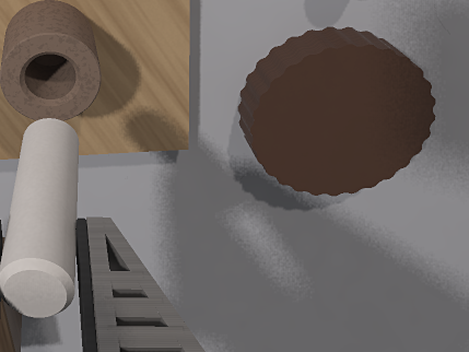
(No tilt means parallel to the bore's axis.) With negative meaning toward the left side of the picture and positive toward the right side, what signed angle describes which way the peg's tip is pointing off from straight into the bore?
+4°
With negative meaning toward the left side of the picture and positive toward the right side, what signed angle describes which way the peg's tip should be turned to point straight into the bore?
-4°
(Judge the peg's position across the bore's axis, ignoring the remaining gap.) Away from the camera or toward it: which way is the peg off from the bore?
away
